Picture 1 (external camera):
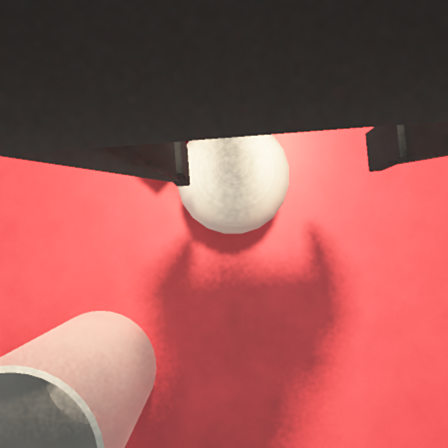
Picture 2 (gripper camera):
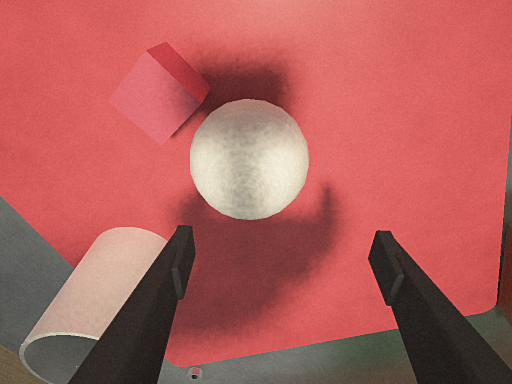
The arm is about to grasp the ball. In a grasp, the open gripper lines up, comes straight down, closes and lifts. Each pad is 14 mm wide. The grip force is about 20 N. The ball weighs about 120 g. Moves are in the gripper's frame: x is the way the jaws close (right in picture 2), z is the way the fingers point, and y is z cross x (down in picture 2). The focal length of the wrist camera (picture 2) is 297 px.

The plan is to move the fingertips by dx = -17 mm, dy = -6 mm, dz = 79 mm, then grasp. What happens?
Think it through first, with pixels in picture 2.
Open fingertips: [191, 150] and [310, 152]
Their height above the table: 22 mm
Way in: clear.
The fingers overlap it by 49 mm from their tips.
Width at the pads: 71 mm
Once gripped, the pads press on it head-on.
Weight: about 120 g
Center of mass: [249, 160], 0 mm horizontally from the middle of where it's gripped
The pads can hold that.
Answer: It's held firmly, and lifts cleanly.
